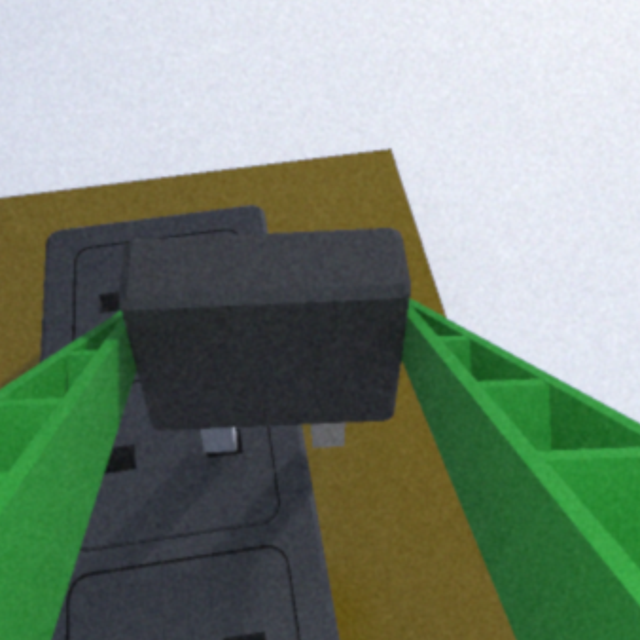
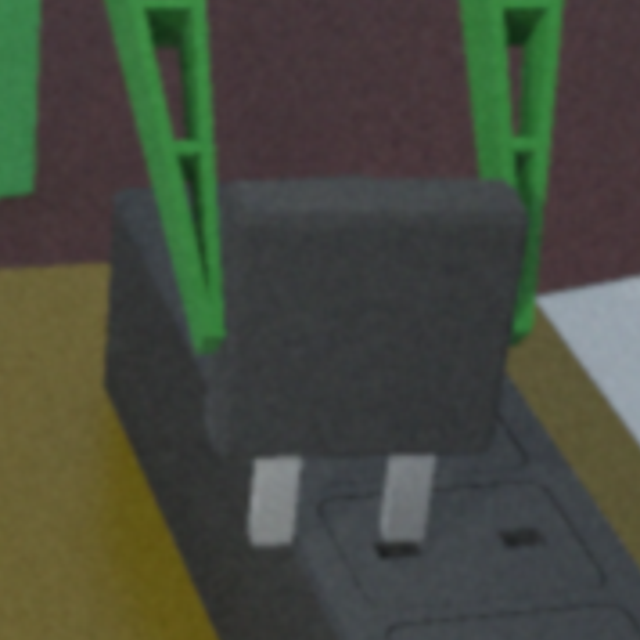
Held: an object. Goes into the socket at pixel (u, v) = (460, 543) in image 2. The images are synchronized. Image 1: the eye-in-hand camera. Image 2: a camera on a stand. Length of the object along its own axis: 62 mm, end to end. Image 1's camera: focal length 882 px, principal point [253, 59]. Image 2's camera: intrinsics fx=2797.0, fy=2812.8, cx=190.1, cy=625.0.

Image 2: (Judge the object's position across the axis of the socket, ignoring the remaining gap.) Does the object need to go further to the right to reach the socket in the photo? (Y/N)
Y
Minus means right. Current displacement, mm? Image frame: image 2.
20.4 mm
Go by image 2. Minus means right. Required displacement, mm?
-20.4 mm
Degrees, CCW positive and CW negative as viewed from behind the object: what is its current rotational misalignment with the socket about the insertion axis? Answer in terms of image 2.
-6°
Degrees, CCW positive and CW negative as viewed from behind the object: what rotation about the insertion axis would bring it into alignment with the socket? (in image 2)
6°
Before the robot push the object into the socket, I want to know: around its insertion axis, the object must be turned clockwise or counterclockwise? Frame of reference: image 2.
Counterclockwise
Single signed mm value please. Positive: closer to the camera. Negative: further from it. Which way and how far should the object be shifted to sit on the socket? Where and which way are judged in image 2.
-6.3
